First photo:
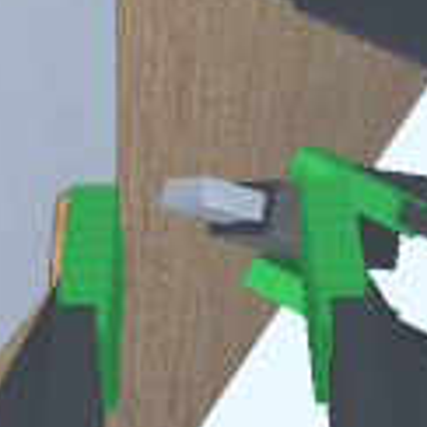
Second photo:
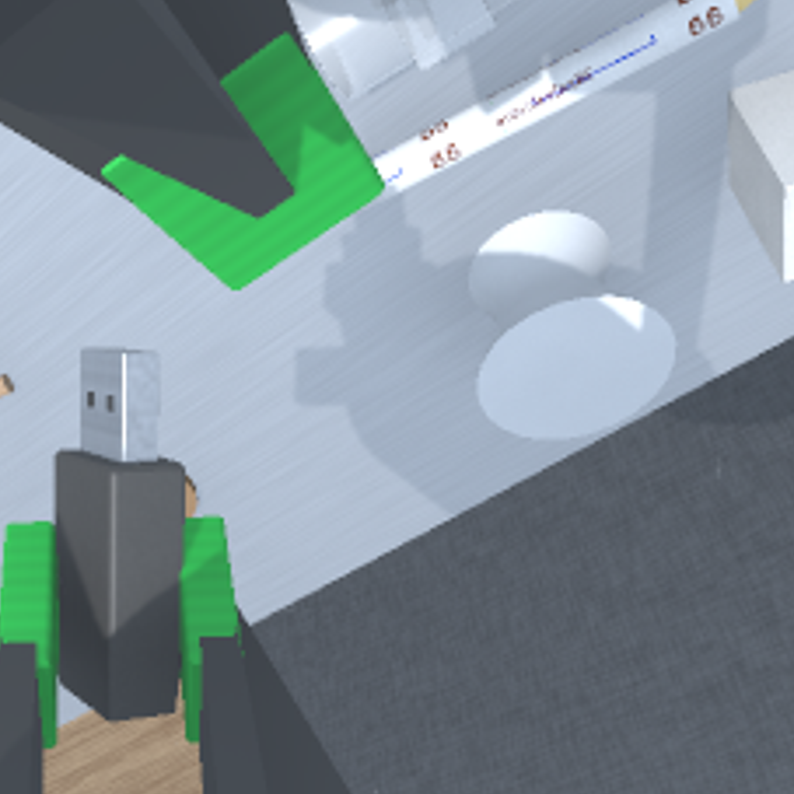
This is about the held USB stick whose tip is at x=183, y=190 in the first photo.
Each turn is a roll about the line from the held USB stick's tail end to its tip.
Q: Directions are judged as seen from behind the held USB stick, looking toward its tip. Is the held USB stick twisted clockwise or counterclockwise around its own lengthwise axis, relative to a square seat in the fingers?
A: clockwise

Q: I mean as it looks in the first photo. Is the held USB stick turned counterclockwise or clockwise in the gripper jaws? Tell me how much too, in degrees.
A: counterclockwise, 24 degrees

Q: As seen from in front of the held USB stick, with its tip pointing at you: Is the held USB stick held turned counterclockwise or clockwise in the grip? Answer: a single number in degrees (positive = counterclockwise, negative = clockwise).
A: 24

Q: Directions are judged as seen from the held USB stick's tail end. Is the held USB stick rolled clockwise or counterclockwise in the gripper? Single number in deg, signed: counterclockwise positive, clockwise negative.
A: -24
